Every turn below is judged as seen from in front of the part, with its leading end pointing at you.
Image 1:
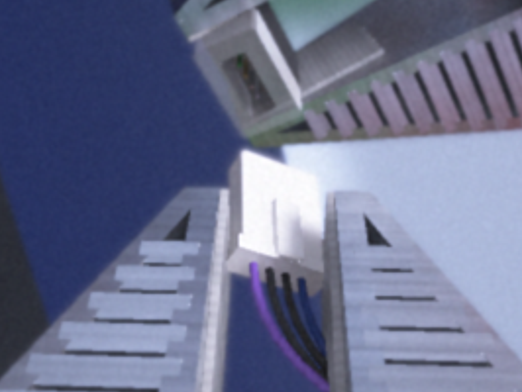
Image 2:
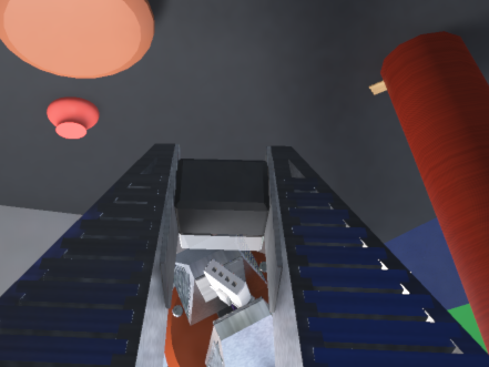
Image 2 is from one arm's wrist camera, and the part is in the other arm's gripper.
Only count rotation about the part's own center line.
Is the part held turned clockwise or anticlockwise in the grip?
Anticlockwise
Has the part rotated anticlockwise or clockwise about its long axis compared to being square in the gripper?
Anticlockwise
